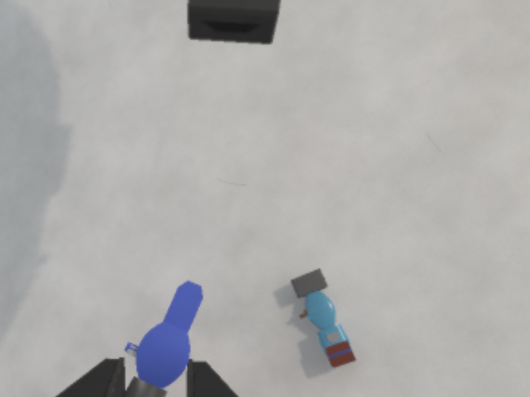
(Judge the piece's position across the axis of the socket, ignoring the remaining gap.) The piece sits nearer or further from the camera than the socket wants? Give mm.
Further, 43.8 mm.

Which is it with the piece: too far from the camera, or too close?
Too far from the camera, 43.8 mm.

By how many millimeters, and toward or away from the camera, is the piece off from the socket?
43.8 mm away from the camera.

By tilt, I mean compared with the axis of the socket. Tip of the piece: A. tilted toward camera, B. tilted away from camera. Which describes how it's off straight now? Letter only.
B

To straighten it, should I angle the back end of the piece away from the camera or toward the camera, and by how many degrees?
Away from the camera, 4 degrees

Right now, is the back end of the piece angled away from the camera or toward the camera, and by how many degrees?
Toward the camera, 4 degrees

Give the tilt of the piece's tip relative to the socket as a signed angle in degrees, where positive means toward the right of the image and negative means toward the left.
+15°
